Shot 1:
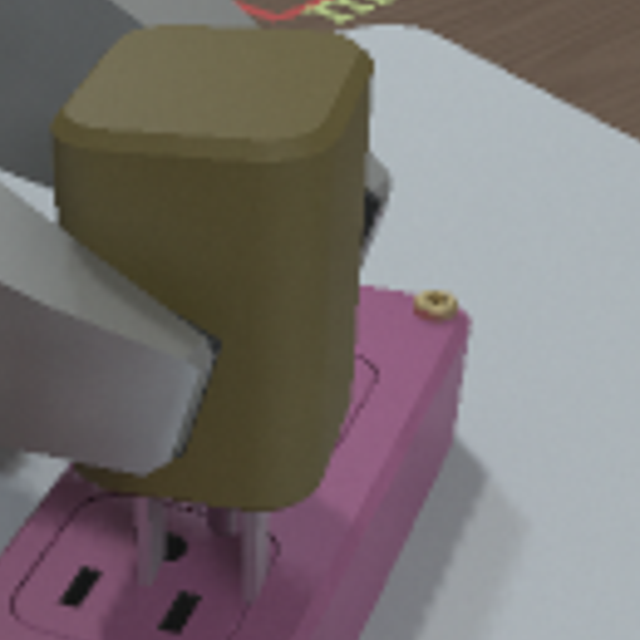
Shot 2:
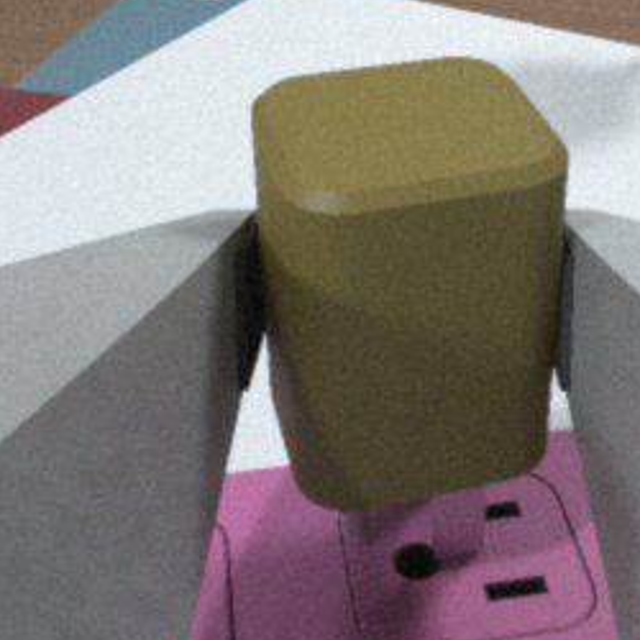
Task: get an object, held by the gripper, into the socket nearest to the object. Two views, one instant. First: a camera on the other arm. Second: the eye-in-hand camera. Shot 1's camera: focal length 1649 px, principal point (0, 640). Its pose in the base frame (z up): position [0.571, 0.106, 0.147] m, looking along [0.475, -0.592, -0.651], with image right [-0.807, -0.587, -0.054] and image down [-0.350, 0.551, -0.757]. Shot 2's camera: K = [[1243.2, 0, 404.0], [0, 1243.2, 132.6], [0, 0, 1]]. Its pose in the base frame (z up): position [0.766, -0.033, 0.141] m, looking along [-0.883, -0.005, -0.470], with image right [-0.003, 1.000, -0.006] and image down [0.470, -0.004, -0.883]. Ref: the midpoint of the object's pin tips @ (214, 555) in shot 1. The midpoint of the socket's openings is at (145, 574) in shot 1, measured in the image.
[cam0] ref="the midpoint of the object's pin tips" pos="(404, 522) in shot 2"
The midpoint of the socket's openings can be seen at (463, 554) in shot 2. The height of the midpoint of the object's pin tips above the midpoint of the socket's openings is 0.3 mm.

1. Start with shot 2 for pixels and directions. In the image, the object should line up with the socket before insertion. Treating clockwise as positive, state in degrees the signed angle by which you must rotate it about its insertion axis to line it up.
+6°

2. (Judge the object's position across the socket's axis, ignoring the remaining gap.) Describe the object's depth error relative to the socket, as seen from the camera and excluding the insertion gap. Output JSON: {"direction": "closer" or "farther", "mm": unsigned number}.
{"direction": "farther", "mm": 5.0}

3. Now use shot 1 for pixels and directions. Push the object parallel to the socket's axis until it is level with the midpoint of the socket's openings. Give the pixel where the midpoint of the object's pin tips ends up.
(214, 557)

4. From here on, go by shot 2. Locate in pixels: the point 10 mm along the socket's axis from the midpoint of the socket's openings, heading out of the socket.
(464, 494)

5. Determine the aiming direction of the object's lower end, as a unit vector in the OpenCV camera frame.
[0.00, 0.87, 0.50]

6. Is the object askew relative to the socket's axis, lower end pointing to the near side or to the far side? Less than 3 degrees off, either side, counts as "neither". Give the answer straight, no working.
neither

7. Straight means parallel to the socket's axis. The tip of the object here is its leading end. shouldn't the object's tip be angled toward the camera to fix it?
yes

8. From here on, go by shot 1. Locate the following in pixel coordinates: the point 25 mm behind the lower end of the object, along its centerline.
(214, 377)

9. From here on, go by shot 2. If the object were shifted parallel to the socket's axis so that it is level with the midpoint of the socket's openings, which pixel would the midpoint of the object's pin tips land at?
(404, 523)

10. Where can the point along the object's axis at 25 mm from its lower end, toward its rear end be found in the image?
(404, 371)

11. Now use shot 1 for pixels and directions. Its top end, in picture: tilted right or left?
left

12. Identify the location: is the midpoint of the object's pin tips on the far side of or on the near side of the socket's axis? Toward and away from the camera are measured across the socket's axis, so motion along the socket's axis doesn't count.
Far side

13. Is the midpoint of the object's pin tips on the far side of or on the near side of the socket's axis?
Far side
